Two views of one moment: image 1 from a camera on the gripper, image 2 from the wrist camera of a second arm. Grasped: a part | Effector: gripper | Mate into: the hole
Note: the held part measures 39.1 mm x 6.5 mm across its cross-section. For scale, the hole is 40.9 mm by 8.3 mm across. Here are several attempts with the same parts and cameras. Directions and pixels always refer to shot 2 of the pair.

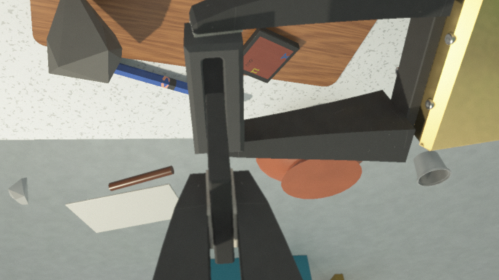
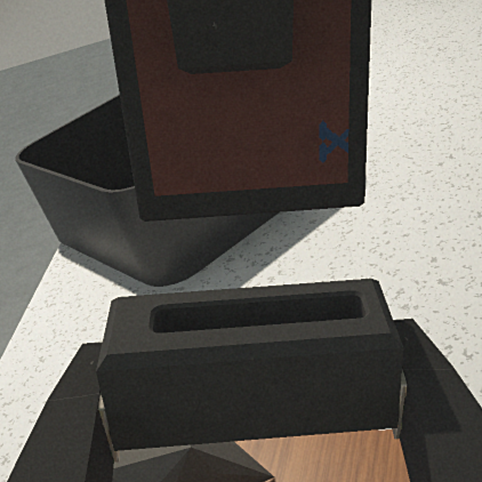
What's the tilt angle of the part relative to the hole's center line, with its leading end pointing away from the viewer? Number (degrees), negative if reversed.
0
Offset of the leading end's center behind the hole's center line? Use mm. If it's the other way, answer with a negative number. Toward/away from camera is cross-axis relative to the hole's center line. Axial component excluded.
0.0
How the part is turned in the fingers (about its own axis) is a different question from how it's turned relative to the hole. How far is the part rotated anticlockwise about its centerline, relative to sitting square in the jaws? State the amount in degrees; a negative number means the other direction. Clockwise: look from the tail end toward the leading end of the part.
0
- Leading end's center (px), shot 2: (252, 207)
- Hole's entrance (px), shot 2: (259, 311)
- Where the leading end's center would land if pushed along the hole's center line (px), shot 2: (259, 311)

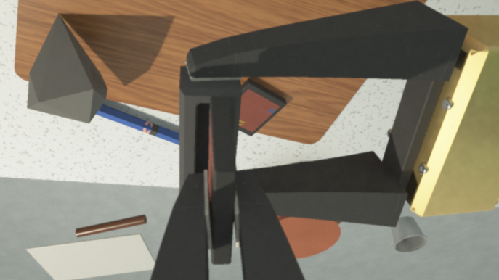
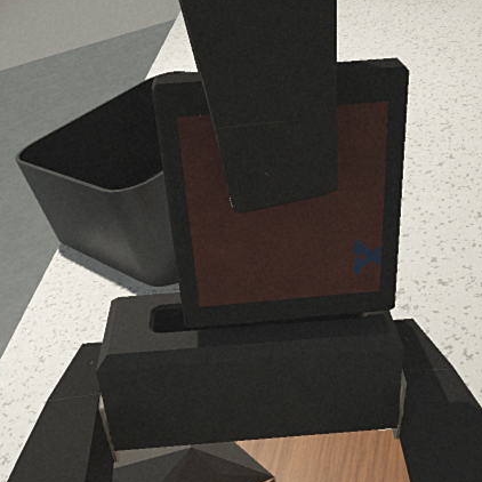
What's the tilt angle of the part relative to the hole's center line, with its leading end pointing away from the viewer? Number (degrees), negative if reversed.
0
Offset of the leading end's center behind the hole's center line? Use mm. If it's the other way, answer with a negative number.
-3.6
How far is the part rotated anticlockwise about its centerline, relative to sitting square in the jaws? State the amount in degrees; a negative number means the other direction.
-5
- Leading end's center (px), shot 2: (289, 311)
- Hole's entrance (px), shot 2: (259, 311)
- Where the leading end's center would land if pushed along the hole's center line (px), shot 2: (289, 320)

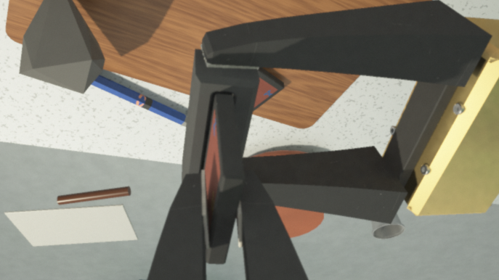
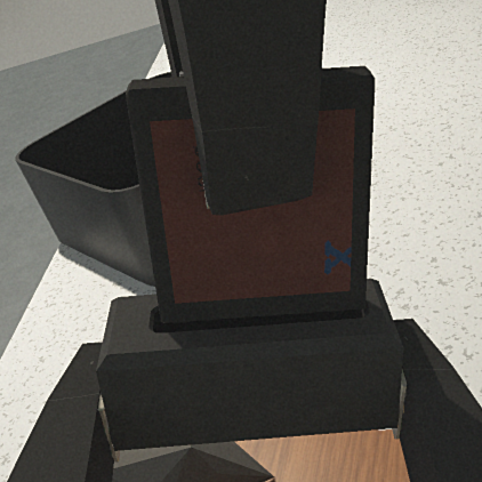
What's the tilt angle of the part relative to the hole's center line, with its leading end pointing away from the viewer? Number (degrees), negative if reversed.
0
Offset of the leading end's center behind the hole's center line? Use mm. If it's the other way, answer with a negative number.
0.0
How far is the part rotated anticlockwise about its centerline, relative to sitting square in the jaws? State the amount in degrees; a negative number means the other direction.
-11
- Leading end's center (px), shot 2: (263, 309)
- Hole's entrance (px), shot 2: (259, 311)
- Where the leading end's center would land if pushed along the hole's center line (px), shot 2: (263, 310)

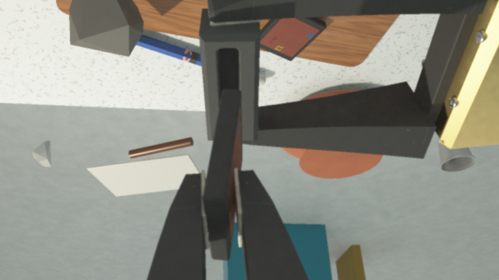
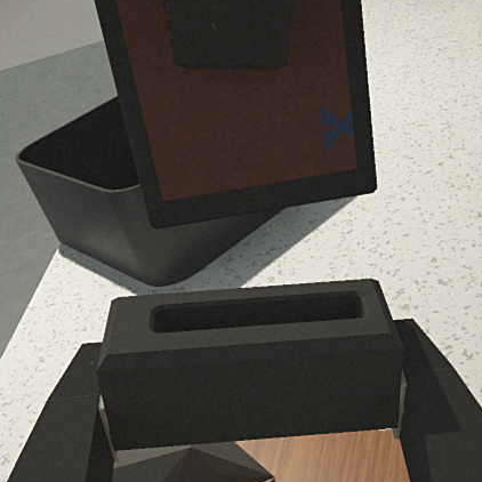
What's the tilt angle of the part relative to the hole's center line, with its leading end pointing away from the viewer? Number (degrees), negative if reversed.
-6
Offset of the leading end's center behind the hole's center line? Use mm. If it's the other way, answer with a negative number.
-2.0
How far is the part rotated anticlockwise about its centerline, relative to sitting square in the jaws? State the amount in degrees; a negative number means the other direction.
1
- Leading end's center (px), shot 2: (263, 206)
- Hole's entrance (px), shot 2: (259, 311)
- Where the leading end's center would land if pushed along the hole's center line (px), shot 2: (269, 316)

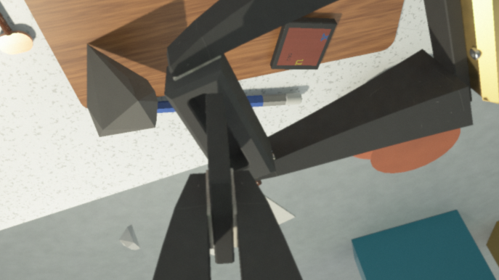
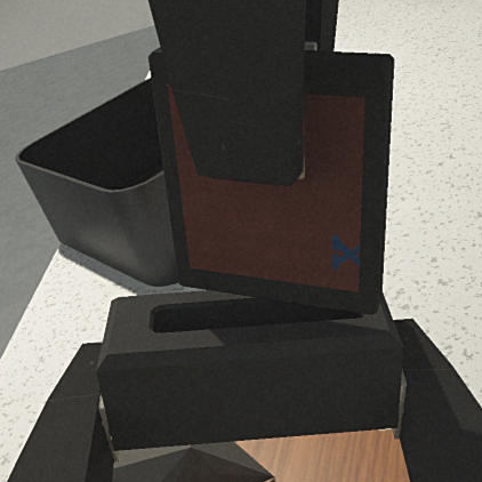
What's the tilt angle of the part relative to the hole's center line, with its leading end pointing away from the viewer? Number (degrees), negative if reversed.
0
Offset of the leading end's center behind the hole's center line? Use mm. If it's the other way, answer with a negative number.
0.1
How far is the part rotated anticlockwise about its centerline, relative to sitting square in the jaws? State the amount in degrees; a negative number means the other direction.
0
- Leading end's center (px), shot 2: (277, 292)
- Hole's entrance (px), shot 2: (259, 311)
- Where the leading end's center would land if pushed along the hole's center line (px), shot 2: (278, 309)
